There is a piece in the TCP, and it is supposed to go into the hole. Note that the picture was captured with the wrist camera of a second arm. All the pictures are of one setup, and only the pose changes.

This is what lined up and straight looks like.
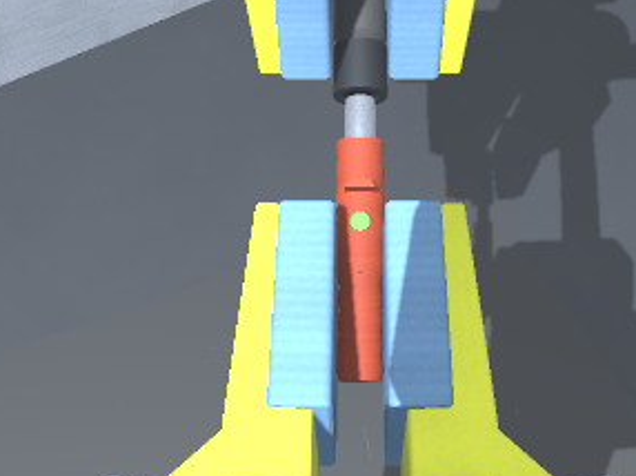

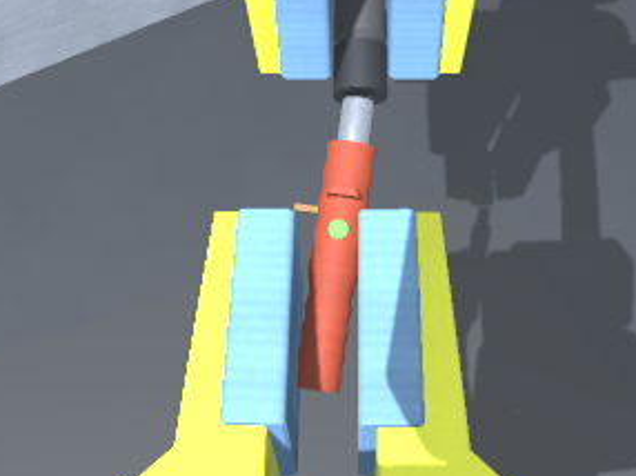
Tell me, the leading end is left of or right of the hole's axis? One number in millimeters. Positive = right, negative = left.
-0.3

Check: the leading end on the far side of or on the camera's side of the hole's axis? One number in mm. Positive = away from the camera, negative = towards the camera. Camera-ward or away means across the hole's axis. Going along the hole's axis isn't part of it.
-4.3

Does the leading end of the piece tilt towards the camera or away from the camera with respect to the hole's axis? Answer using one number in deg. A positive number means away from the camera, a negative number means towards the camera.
-3
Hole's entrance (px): [360, 96]
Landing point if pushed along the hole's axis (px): [358, 86]

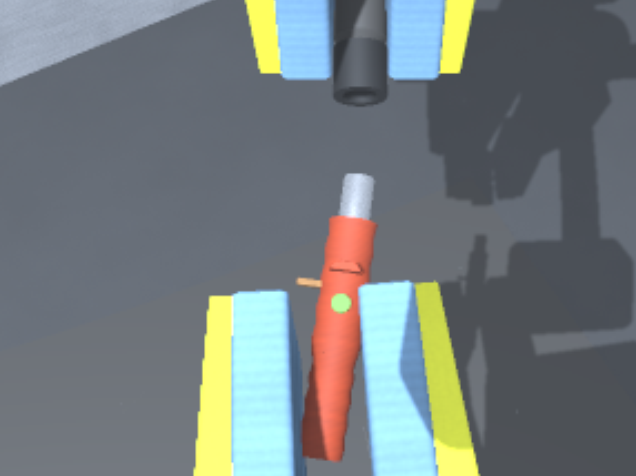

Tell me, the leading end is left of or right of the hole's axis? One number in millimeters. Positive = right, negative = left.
-0.1

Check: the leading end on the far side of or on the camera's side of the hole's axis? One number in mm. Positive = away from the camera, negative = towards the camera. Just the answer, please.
3.1

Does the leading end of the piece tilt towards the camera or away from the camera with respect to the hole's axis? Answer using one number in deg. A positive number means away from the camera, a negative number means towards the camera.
0
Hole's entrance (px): [360, 96]
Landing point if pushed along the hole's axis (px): [359, 103]

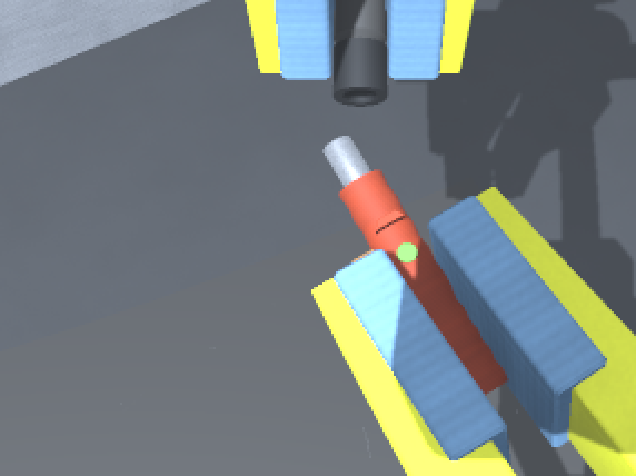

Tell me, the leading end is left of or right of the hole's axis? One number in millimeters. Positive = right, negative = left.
-3.7

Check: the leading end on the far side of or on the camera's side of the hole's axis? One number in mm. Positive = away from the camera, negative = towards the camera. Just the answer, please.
-1.7

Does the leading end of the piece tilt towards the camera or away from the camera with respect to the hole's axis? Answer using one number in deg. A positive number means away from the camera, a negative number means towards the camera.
1
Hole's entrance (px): [360, 96]
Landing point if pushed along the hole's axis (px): [336, 92]

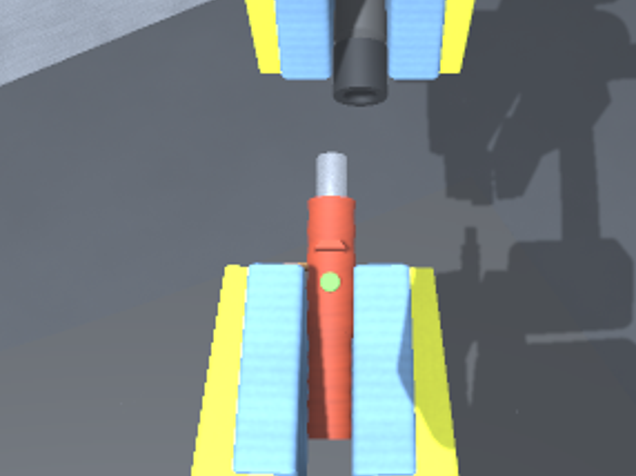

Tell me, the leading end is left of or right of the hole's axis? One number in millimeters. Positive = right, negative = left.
-4.3

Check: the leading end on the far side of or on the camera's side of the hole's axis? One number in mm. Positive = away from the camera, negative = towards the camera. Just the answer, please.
3.0

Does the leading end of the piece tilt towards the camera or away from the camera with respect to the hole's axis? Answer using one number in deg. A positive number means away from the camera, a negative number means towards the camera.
0
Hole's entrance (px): [360, 96]
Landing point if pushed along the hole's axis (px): [333, 103]

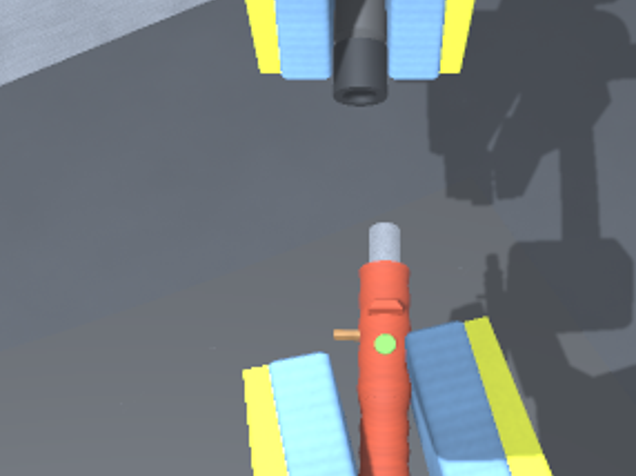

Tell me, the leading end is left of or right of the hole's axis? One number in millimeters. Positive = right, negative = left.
3.7

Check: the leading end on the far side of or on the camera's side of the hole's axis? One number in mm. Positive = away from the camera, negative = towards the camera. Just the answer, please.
1.6

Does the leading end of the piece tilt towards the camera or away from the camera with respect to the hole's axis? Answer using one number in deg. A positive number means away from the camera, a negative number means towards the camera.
18
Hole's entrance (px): [360, 96]
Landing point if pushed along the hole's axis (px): [383, 100]

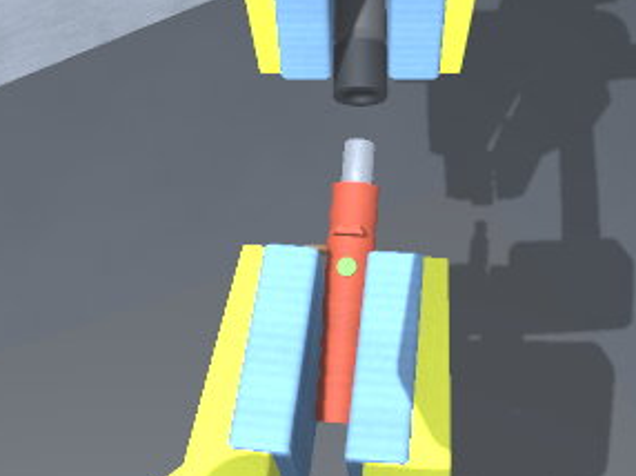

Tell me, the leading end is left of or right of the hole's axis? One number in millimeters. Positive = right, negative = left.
-0.1

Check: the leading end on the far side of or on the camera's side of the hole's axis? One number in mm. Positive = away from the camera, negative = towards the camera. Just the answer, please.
3.1

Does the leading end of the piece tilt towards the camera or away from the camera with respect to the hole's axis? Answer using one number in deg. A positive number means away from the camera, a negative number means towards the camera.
-1
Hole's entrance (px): [360, 96]
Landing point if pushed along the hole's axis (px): [359, 103]

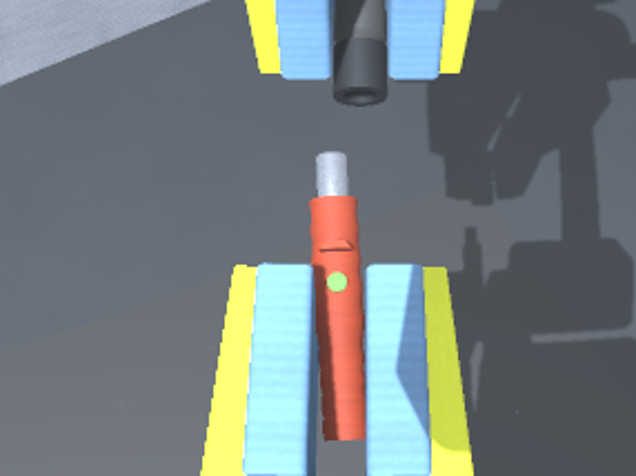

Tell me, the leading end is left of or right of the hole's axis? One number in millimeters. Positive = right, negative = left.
-4.5

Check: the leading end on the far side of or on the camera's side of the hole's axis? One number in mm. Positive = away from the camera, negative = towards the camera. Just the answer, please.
2.1

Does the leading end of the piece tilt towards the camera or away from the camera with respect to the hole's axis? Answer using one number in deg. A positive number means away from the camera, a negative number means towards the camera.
0
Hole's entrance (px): [360, 96]
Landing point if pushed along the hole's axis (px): [331, 101]
